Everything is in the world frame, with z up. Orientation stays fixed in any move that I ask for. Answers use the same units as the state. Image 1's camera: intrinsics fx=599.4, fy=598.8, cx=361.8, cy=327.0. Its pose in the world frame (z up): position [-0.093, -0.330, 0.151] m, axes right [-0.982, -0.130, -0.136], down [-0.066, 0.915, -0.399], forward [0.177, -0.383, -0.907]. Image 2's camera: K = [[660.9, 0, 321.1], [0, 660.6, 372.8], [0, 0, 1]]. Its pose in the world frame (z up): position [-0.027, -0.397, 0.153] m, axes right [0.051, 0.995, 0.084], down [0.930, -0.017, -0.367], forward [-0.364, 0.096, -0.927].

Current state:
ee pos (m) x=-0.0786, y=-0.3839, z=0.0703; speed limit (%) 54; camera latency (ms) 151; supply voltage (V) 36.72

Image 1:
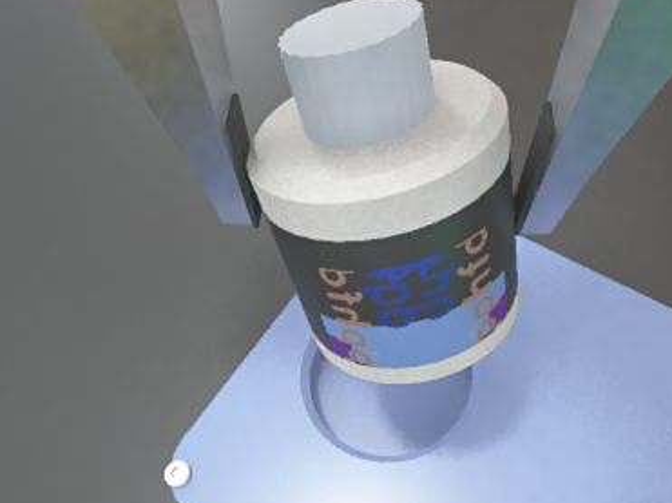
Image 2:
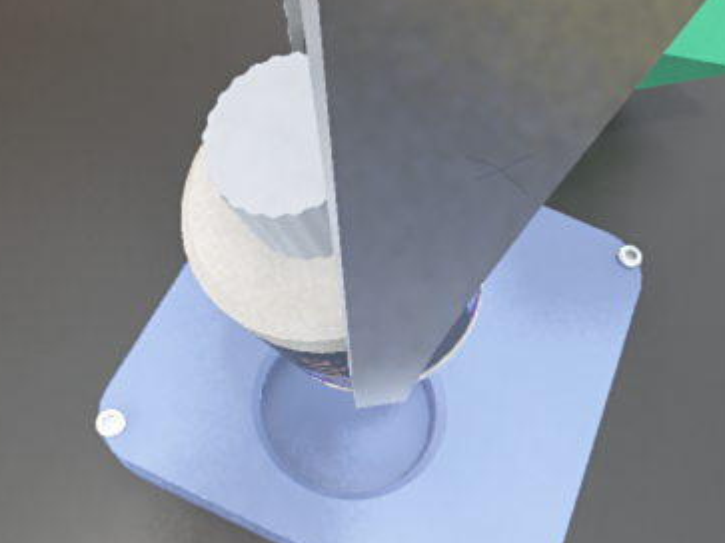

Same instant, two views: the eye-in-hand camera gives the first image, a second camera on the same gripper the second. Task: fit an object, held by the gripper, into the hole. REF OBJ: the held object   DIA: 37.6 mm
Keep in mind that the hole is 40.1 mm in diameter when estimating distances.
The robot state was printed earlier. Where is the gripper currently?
x=-0.0786, y=-0.3839, z=0.0703

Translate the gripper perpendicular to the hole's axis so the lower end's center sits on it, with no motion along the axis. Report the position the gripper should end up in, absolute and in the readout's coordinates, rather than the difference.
x=-0.0703, y=-0.3841, z=0.0703
